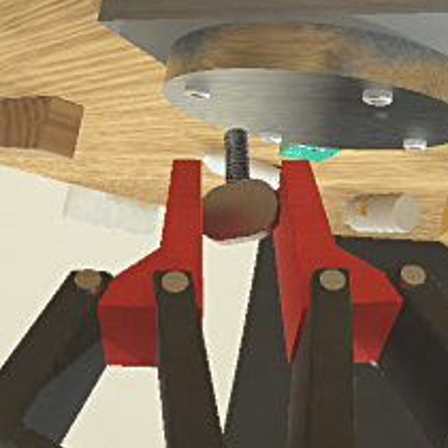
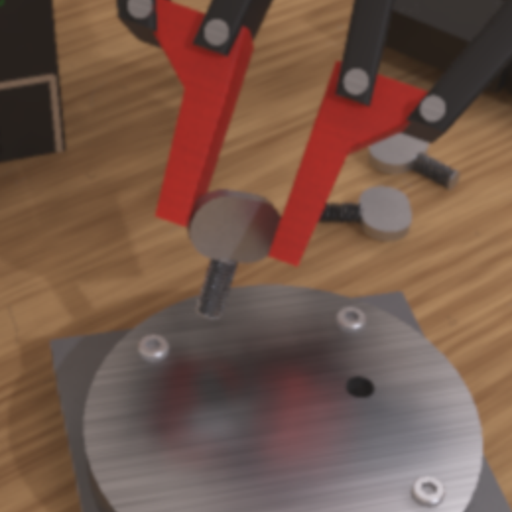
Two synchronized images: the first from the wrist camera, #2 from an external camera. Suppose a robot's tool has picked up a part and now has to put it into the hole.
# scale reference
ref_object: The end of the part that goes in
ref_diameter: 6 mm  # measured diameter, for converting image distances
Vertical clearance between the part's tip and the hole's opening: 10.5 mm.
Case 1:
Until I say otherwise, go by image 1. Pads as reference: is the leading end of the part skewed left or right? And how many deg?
0.0°

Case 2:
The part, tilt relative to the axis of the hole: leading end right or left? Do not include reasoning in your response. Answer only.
left

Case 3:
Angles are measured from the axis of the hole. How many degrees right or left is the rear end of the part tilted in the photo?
11.9° right.

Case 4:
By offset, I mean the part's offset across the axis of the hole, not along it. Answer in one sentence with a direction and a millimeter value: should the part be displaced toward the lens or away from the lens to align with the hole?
It should be displaced 6.8 mm away from the lens.

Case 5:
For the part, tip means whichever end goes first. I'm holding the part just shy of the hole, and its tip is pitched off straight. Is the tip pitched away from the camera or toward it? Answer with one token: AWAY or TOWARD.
AWAY

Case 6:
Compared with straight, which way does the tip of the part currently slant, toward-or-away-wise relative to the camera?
Away from the camera
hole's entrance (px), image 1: [379, 114]
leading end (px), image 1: [236, 133]
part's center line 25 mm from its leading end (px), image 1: [239, 232]
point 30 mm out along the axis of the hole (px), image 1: [364, 235]
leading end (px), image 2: [208, 312]
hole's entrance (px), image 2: [360, 387]
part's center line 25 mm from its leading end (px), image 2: [241, 204]
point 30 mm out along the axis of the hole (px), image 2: [381, 281]
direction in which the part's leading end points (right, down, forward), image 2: [-0.28, 0.79, 0.55]
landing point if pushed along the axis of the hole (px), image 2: [207, 347]
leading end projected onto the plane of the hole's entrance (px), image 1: [243, 91]

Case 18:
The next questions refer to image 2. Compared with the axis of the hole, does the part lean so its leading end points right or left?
left

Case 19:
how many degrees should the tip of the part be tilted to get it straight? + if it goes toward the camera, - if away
-17.6°

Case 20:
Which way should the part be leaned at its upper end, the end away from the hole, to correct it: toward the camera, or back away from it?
Toward the camera
